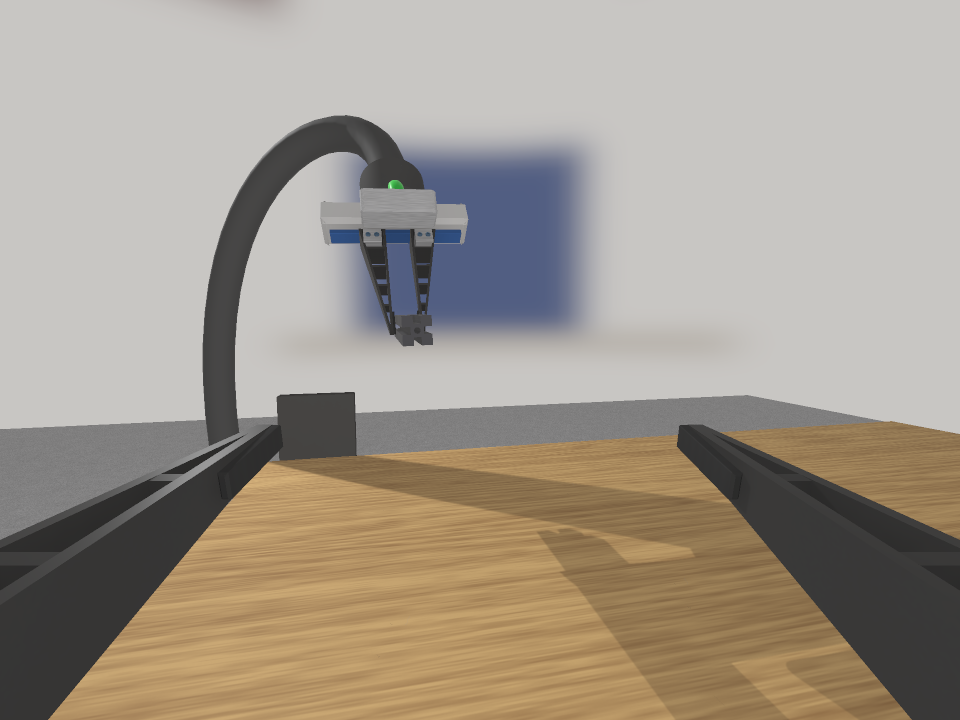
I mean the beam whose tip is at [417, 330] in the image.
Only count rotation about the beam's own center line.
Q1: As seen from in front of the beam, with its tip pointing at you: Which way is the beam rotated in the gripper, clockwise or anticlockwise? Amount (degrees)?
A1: 0.0°
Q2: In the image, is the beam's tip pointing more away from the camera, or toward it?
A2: Toward
